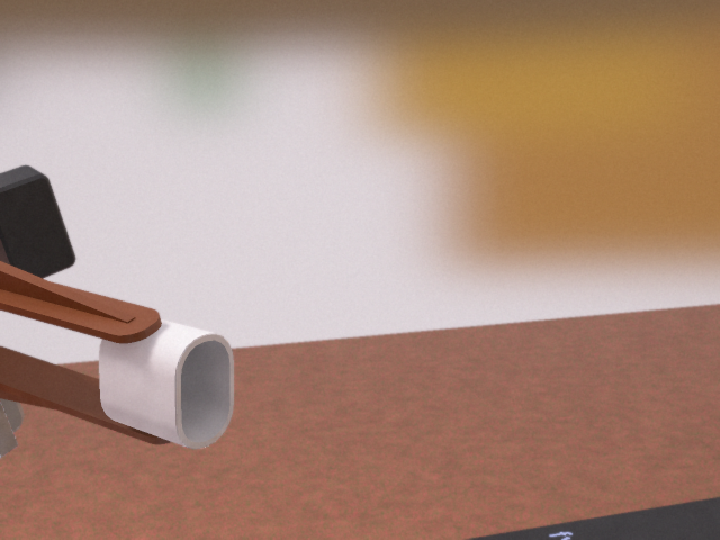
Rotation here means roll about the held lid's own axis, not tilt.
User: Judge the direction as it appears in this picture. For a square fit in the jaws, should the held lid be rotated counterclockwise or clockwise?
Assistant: Counterclockwise

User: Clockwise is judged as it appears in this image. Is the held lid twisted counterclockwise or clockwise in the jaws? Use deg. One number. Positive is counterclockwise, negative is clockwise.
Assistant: -19

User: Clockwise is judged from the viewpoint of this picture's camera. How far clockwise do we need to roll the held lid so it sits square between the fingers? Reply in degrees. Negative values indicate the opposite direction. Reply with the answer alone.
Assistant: -19

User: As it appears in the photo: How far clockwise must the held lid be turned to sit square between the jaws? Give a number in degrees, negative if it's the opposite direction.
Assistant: -19
